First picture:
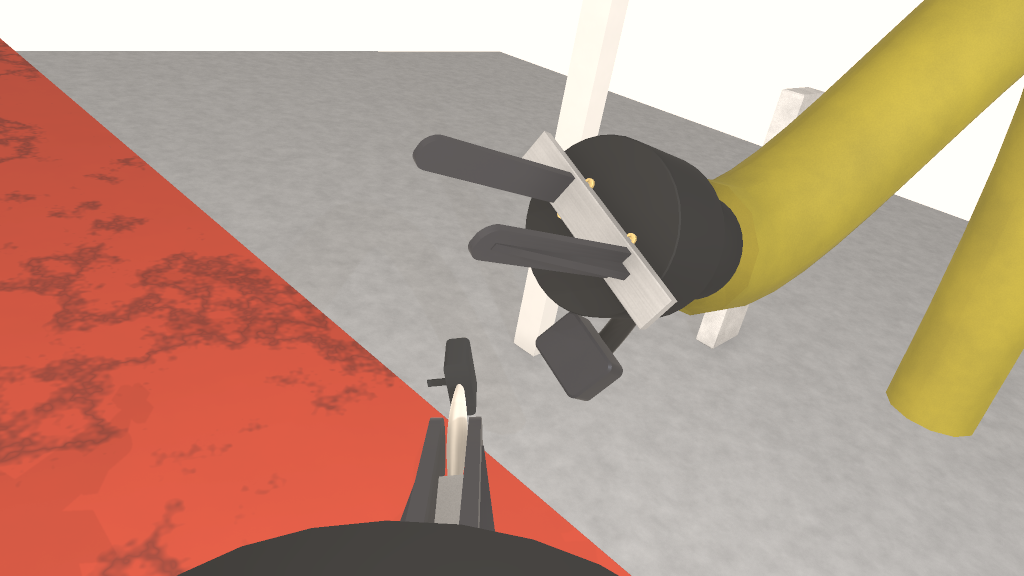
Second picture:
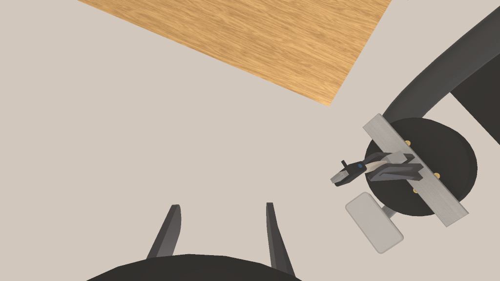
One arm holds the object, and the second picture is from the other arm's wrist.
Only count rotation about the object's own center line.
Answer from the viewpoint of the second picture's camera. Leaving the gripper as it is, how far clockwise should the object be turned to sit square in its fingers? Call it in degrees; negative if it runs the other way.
-6
